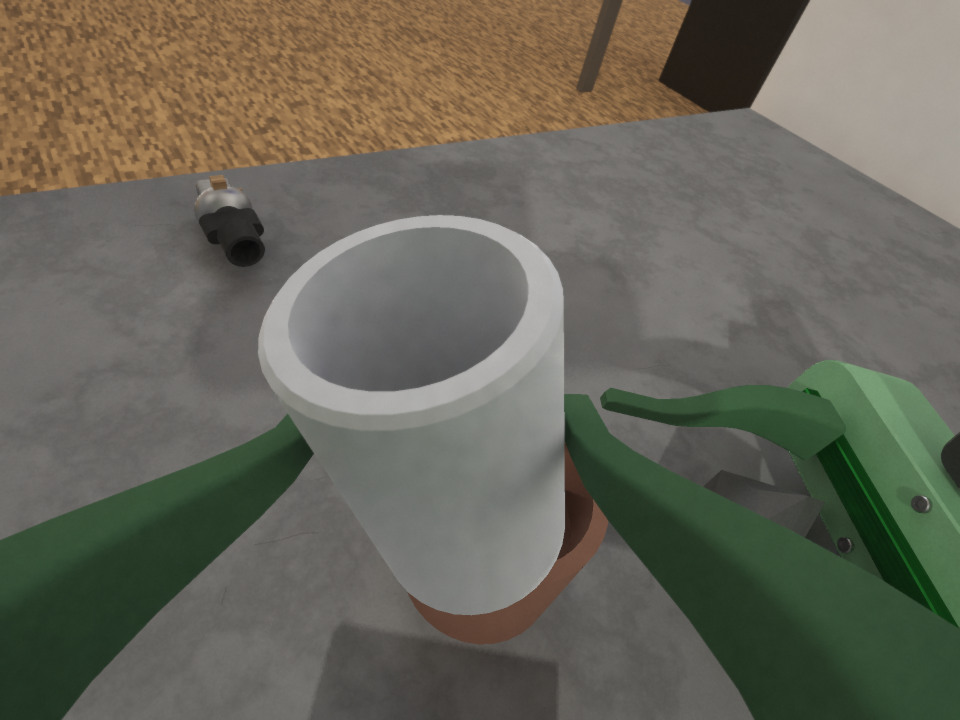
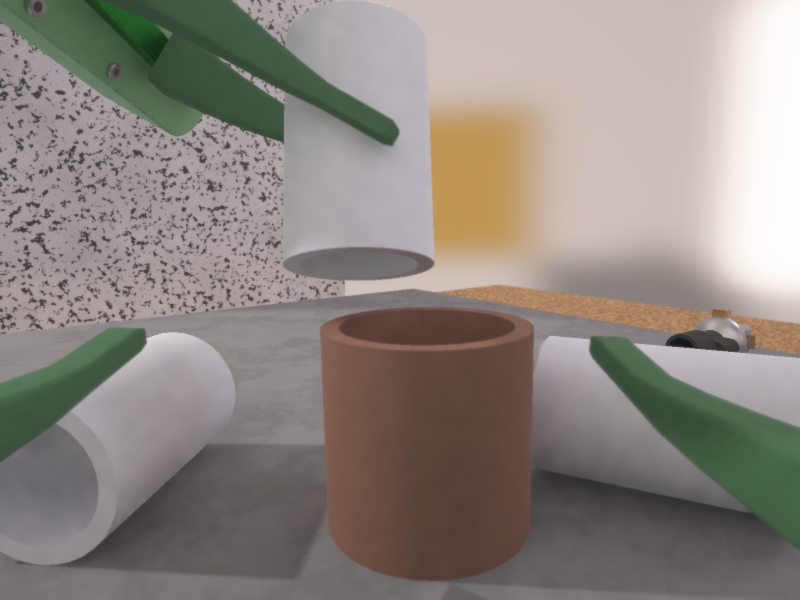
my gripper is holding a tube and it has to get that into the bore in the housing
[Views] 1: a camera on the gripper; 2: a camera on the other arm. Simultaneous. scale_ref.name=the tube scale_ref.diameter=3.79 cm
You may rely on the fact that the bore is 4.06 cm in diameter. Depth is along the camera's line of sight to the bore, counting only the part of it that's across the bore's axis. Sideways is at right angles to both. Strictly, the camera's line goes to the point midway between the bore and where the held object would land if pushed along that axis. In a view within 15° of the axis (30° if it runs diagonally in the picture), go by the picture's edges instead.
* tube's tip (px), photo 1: [472, 517]
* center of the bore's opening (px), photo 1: [515, 484]
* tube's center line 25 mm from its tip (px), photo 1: [453, 453]
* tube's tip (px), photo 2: [359, 266]
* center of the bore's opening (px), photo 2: [426, 324]
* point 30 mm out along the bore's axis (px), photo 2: [424, 193]
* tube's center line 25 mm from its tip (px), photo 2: [358, 172]
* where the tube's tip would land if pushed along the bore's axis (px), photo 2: [360, 315]
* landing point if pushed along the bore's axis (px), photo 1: [462, 542]
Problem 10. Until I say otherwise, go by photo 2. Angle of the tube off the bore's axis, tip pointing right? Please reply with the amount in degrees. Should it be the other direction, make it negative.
0
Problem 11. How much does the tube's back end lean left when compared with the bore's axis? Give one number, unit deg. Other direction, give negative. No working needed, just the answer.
0
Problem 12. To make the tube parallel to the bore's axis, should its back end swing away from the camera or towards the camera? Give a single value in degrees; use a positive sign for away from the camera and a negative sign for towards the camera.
-18
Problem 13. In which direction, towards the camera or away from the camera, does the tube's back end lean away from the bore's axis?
away
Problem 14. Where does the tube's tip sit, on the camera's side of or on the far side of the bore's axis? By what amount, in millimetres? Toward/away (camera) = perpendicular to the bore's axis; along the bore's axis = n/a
far side, 13.0 mm
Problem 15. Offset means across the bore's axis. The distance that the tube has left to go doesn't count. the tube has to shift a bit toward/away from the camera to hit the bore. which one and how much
toward, 13.0 mm
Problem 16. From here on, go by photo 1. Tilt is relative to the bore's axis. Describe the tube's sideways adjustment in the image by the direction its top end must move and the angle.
Right, 16°
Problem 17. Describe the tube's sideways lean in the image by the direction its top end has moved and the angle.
Left, 16°
